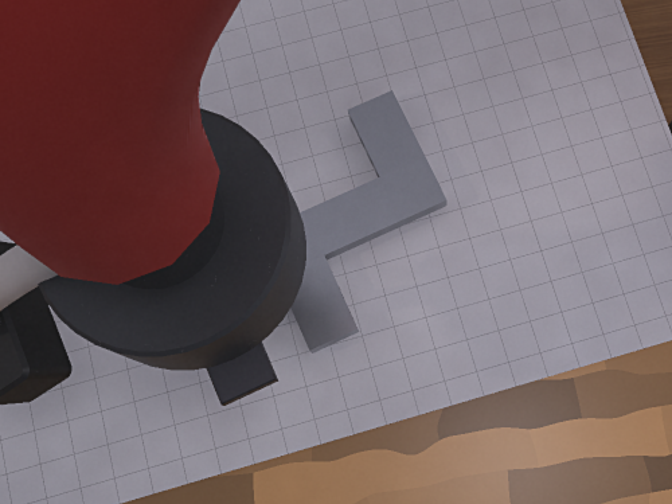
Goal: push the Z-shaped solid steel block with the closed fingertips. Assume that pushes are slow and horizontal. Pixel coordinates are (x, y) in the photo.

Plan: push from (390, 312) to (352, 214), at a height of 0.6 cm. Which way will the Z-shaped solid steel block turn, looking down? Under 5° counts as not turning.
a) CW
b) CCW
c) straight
c
